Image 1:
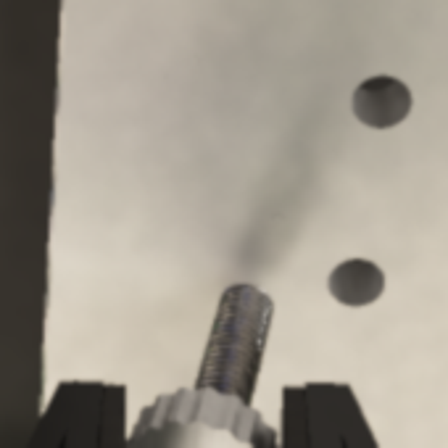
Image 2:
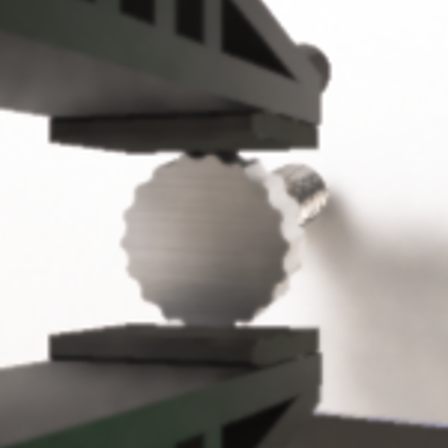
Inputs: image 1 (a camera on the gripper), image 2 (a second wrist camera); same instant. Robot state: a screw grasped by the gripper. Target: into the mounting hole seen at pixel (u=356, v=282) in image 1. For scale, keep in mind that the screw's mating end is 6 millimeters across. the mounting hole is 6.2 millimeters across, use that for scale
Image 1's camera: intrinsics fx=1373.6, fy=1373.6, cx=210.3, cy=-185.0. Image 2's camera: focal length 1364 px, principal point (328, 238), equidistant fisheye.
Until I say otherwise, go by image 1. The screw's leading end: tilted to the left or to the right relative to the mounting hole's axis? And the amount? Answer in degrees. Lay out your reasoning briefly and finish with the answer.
Leading end at (247, 303)
10 mm back along its center line: (229, 368)
If it were straight, that would be at (249, 370)
The difference has a component of 19.7 px to the left
At about 10.07 px/mm, that's 19.7 / 10.07 = 2.0 mm
Its tail end leans asin(2.0 / 10) = 12° that way, so its leading end points to the right
So: 12° right
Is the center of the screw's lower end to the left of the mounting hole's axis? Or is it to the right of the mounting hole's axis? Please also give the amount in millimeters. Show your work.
Leading end at (247, 303), mounting hole at (356, 282)
Gap along the axis ≈ 2.8 mm
Pushed straight in, it lands at (246, 286)
Its miss has a component of 109.5 px to the left
Scale that way ≈ 9.27 px/mm
Offset = 109.5 / 9.27 = 11.8 mm
So: 11.8 mm left
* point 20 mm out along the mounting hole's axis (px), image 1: (377, 420)
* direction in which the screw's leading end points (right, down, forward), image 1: [0.20, -0.32, 0.93]
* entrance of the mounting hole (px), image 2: (301, 73)
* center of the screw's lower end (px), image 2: (298, 191)
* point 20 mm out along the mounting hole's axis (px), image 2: (230, 45)
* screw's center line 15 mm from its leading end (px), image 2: (245, 220)
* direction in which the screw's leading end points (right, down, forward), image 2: [0.28, -0.20, 0.94]
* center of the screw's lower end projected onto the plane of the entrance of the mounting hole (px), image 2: (307, 192)
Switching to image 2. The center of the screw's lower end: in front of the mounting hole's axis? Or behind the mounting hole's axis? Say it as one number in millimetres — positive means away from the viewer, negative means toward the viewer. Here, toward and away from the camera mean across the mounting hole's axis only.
-3.6
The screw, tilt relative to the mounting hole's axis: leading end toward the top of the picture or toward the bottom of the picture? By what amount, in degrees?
11° up
